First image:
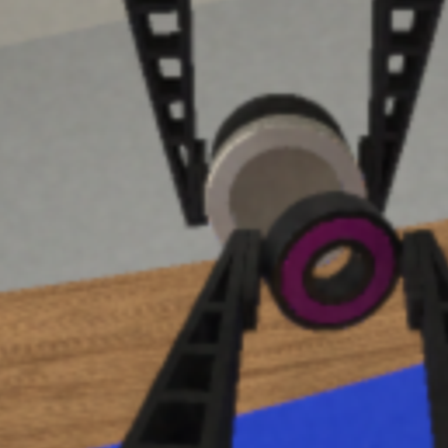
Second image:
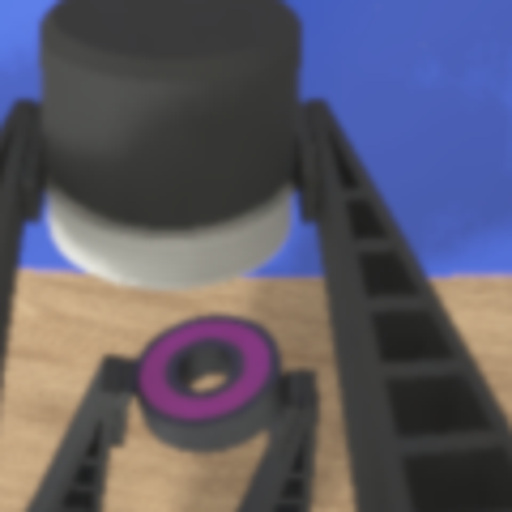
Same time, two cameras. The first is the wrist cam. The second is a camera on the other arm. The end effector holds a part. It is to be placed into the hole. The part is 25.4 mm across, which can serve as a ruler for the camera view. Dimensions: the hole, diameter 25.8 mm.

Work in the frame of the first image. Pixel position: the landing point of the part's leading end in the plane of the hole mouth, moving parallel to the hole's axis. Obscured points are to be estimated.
(311, 198)
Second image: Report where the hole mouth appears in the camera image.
(170, 217)
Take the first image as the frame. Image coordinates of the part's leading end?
(325, 253)
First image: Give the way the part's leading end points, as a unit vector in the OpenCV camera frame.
[-0.34, -0.35, 0.87]
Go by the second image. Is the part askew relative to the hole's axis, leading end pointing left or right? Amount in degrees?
13° left
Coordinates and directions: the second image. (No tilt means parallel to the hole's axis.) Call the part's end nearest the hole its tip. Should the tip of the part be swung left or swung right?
It should be swung right.
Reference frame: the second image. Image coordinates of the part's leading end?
(204, 367)
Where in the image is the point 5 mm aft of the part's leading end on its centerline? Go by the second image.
(210, 386)
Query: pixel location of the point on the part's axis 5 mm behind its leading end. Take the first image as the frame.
(334, 266)
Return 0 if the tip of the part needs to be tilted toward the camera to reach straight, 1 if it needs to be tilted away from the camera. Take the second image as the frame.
1
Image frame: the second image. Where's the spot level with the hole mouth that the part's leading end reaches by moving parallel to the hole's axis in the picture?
(208, 219)
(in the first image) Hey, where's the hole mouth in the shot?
(286, 202)
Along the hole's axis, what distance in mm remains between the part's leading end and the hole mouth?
30.1 mm
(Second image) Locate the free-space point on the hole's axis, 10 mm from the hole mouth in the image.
(170, 270)
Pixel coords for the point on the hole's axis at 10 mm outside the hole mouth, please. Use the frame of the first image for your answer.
(289, 219)
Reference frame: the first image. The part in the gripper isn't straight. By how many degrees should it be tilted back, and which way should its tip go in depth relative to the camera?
6°, tip away from the camera
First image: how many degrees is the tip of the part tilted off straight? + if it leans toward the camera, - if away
+6°
